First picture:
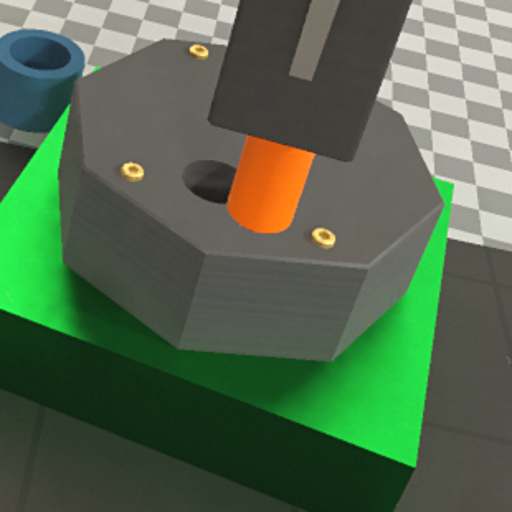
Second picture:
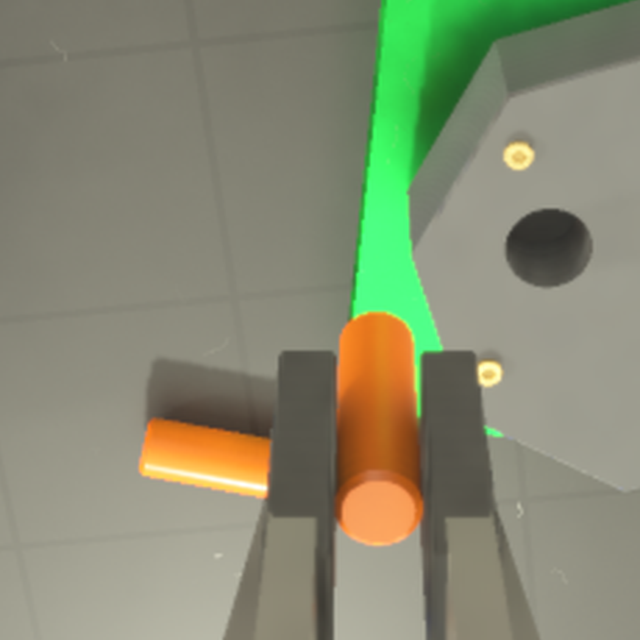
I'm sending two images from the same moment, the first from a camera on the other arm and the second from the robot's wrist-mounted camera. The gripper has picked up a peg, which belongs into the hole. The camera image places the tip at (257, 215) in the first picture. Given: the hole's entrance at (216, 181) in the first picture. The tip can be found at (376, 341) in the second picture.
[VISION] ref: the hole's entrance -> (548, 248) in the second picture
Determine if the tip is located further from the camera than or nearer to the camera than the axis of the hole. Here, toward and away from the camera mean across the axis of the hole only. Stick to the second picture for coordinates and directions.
further

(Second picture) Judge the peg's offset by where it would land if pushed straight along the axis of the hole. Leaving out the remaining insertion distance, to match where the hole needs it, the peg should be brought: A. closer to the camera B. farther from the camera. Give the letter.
A

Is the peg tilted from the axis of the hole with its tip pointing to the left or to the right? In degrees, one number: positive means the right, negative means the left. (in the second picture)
0
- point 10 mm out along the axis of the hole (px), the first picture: (228, 137)
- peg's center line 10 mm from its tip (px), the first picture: (273, 165)
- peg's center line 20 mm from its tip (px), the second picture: (377, 419)
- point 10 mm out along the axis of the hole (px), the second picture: (556, 280)
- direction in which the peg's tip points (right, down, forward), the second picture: [0.00, -0.35, 0.94]
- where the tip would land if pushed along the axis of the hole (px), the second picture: (375, 293)
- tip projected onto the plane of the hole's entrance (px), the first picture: (236, 281)

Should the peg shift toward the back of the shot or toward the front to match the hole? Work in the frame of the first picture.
Toward the back
